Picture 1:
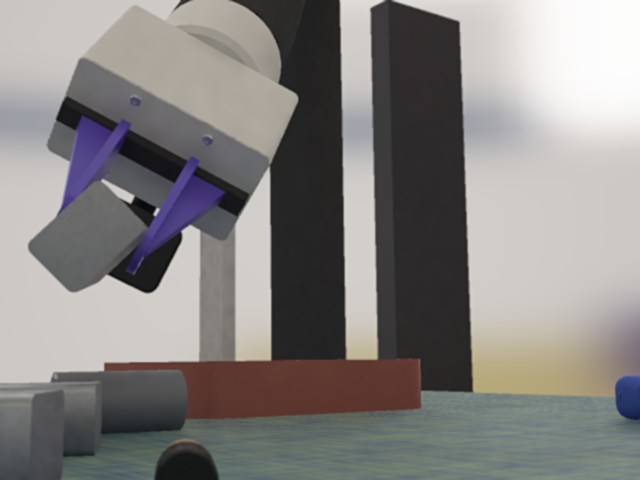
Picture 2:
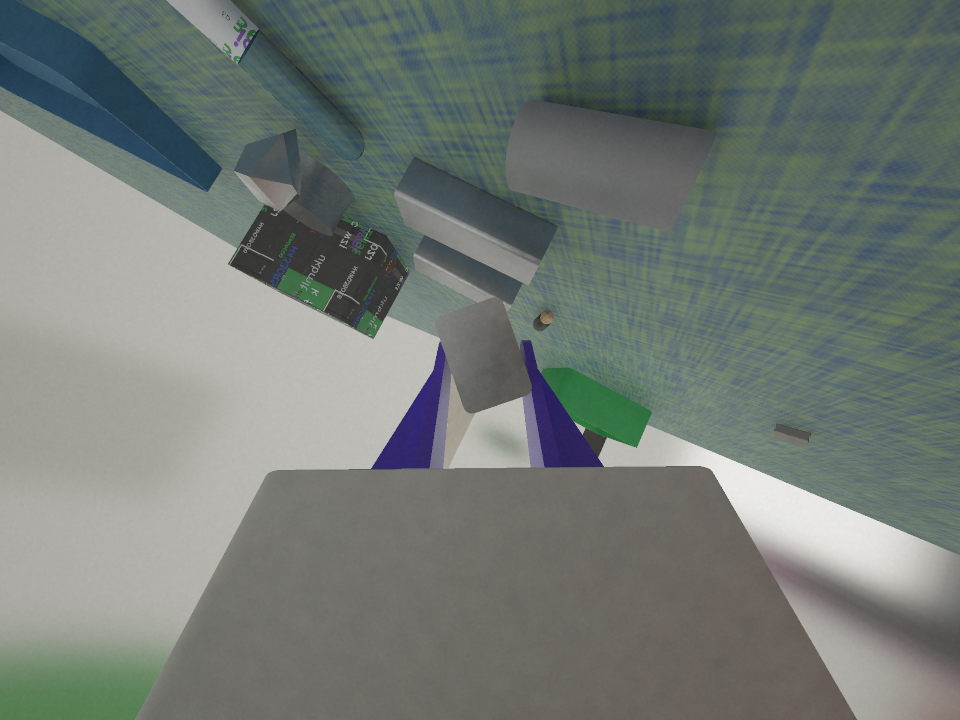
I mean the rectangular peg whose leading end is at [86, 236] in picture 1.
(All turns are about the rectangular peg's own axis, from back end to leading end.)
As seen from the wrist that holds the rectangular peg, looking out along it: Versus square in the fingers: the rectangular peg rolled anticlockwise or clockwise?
Anticlockwise
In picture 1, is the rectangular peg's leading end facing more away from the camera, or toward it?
Toward
